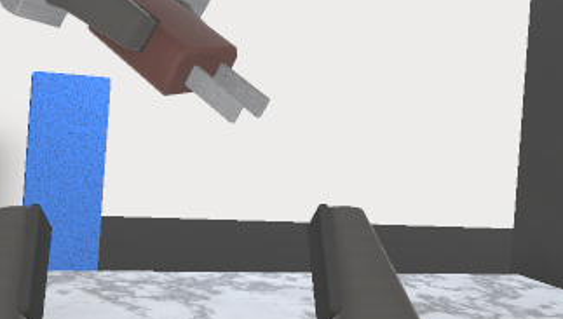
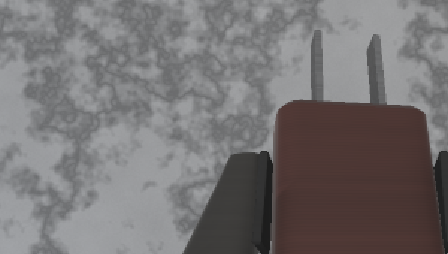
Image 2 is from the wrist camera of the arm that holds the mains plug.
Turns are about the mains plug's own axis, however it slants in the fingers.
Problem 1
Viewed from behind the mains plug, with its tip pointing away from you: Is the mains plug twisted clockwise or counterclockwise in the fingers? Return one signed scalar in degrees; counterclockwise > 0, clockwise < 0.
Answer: -12.1
